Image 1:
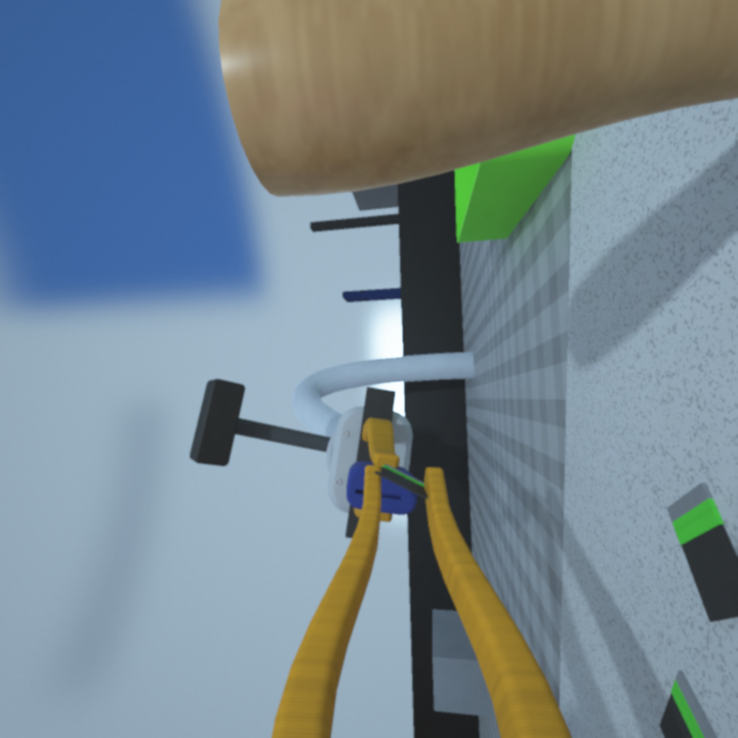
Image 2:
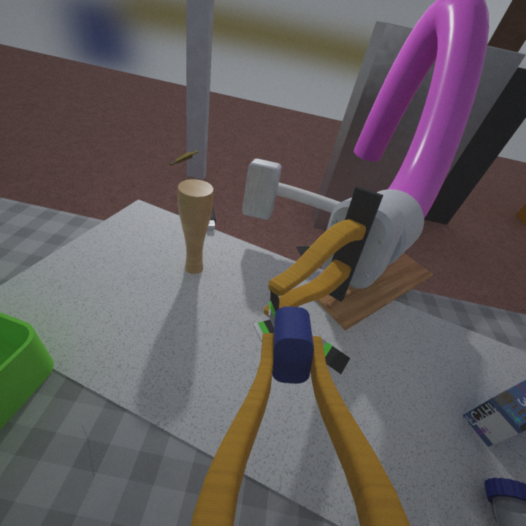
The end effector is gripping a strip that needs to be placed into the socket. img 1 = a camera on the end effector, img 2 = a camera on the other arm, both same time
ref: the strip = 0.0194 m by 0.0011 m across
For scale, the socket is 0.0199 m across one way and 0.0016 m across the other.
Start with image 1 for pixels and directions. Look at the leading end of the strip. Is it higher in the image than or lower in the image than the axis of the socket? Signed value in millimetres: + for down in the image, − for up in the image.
-9
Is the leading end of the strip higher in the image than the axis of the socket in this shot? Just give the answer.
yes
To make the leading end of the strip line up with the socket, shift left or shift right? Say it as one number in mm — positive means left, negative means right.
+11
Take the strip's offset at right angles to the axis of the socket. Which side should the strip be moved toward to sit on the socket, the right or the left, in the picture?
left
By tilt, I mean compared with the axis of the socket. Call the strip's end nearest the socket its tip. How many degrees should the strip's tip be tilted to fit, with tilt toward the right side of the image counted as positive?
-12°
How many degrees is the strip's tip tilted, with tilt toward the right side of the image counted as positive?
12°
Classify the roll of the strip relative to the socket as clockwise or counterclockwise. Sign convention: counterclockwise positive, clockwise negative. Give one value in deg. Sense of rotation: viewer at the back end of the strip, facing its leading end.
-17
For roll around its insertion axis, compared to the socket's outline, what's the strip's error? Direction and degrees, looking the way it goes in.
Clockwise 17°
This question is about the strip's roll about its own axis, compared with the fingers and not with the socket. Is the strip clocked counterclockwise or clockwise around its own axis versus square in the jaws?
clockwise
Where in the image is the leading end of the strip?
(406, 475)
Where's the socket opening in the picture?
(379, 494)
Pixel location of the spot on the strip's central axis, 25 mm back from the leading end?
(401, 484)
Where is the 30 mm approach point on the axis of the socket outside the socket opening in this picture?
(384, 510)
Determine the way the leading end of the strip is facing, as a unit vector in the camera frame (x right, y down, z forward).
[0.18, 0.13, 0.97]
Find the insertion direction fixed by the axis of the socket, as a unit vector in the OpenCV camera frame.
[-0.03, 0.12, 0.99]
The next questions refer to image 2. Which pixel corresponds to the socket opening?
(294, 325)
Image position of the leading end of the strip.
(273, 325)
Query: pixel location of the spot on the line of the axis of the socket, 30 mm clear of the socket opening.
(292, 292)
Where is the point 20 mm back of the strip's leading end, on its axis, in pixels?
(275, 299)
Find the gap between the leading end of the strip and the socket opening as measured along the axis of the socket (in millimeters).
10 mm
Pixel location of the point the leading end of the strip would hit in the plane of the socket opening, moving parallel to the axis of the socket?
(273, 337)
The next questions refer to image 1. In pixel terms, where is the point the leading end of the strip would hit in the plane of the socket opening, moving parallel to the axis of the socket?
(403, 472)
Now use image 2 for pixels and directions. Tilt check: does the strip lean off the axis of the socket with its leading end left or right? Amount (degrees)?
left, 2°
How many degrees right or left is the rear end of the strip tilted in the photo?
2° right.
